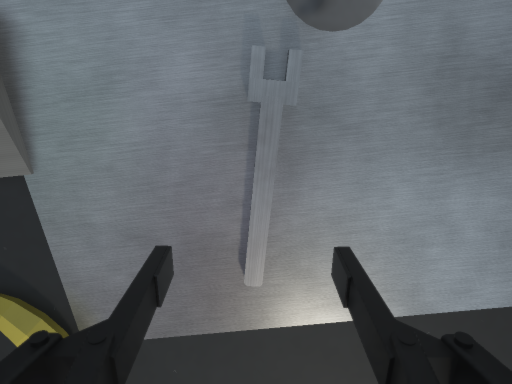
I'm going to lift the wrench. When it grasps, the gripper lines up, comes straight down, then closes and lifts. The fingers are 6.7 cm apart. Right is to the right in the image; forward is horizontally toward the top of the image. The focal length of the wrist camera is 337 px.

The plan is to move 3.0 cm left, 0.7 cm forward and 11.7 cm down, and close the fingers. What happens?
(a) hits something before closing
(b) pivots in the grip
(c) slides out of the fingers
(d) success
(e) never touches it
a

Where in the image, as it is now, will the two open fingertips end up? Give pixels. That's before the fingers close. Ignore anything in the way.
[166, 168] and [257, 169]

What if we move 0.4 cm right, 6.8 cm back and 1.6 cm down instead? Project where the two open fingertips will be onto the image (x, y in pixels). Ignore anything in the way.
[197, 355] and [322, 355]

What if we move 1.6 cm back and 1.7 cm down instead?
[183, 269] and [321, 269]

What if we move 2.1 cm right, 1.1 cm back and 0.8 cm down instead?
[225, 271] and [371, 272]
